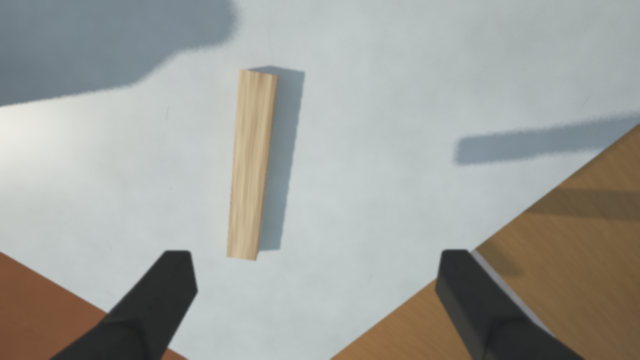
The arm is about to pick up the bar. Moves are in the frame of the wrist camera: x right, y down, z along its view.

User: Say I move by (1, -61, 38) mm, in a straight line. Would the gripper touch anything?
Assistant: No

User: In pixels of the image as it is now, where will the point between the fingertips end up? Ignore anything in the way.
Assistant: (319, 122)

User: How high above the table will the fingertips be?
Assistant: 50 mm
